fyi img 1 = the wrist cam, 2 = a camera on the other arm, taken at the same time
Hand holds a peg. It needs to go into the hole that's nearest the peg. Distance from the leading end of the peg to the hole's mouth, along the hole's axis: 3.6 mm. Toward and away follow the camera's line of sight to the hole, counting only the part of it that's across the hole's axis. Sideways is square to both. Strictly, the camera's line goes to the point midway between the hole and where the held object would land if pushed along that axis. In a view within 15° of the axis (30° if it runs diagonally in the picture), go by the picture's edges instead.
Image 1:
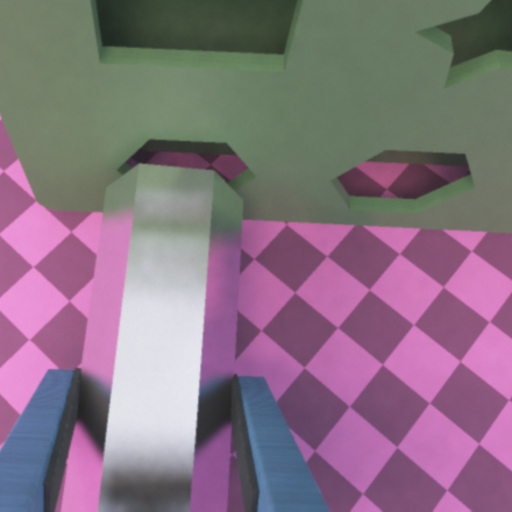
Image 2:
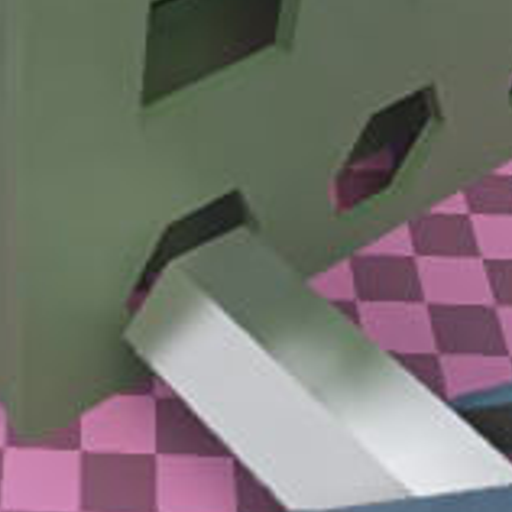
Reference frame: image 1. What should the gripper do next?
Tilt the peg's tail end 2 degrees to the right and 3 degrees nearer to the camera, pivoting on its tip. Shift the peg 3 mm to the right and 5 mm nearer to the camera. Then push it straight in.
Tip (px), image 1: [174, 193]
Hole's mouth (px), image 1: [186, 173]
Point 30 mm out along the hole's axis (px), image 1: [180, 286]
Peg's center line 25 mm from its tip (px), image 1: [165, 287]
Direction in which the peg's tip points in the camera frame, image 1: [0.09, -0.93, 0.37]
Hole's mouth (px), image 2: [194, 265]
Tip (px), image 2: [195, 299]
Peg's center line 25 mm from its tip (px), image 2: [283, 384]
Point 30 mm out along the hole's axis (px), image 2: [307, 359]
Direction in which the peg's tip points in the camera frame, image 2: [-0.56, -0.60, 0.57]
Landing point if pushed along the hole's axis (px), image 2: [182, 288]
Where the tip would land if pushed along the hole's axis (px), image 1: [175, 181]
